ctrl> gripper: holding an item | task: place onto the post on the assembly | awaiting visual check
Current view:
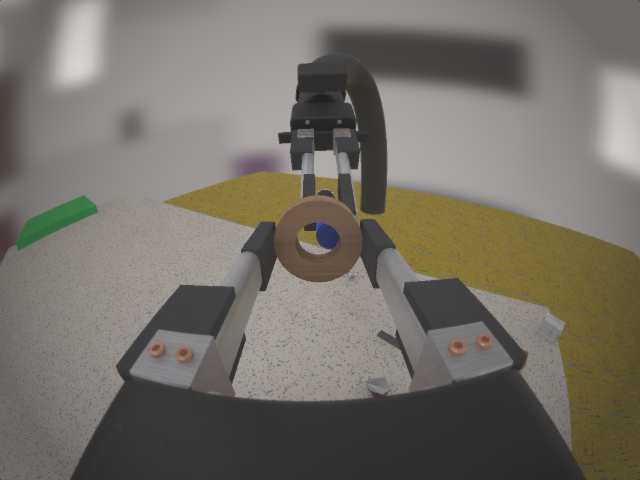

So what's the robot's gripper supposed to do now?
Move the item 8 mm right. Then push it straight on.

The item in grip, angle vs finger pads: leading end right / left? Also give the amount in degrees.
1 degree right
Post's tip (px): [331, 236]
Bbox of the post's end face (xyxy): [319, 225, 343, 248]
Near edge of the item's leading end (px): [313, 195]
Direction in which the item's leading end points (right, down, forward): [0.01, -0.38, 0.93]
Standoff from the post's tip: 1 mm
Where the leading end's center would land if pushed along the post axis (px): [318, 234]
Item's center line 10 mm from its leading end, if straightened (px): [318, 241]
